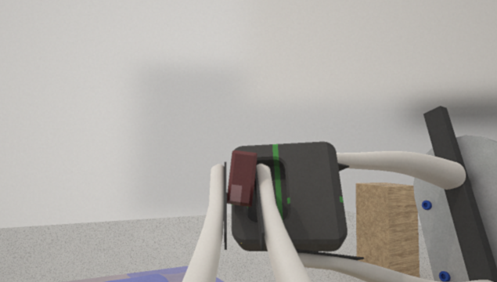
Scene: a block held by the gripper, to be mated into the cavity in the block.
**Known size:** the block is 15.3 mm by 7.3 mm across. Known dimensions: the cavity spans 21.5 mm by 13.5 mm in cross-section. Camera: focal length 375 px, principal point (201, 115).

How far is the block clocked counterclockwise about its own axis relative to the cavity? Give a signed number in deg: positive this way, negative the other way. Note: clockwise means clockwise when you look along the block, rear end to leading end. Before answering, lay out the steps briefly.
Across its leading end, its midline runs from (237, 200) to (241, 158)
Matched to the cavity, that would run from (240, 201) to (239, 158)
So it's rolled about 8° clockwise
=> -8

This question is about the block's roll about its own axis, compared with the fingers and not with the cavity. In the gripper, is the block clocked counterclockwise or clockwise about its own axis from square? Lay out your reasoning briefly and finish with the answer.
Across its leading end, its midline runs from (237, 200) to (241, 158)
Square in the fingers, that would run from (239, 201) to (239, 158)
So it's rolled about 7° clockwise
=> Clockwise

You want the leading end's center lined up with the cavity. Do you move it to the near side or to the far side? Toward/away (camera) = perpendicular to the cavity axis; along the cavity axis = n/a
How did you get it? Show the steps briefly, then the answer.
Leading end at (239, 179), cavity at (265, 189)
Gap along the axis ≈ 2.5 mm
Pushed straight in, it lands at (240, 182)
Its miss has a component of 14.0 px to the far side
Scale that way ≈ 2.87 px/mm
Offset = 14.0 / 2.87 = 4.9 mm
=> Near side

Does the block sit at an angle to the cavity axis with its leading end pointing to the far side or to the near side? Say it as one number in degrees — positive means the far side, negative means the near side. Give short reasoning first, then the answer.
Leading end at (239, 179)
20 mm back along its center line: (241, 178)
If it were straight, that would be at (230, 157)
The difference has a component of 21.5 px to the near side
At about 3.28 px/mm, that's 21.5 / 3.28 = 6.6 mm
Its rear end leans asin(6.6 / 20) = 19° that way, so its leading end points to the far side
=> 19

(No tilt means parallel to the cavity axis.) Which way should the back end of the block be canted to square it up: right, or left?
It should be canted left.

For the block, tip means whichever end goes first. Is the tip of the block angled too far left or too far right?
Too far left
